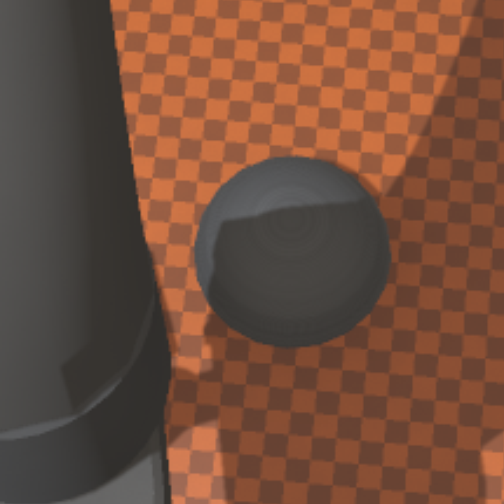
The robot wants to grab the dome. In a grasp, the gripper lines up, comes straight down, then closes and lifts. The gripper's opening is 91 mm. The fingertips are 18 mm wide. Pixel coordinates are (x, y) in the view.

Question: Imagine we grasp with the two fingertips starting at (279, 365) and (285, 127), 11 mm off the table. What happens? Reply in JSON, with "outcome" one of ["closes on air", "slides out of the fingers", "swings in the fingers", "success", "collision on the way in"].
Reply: {"outcome": "success"}
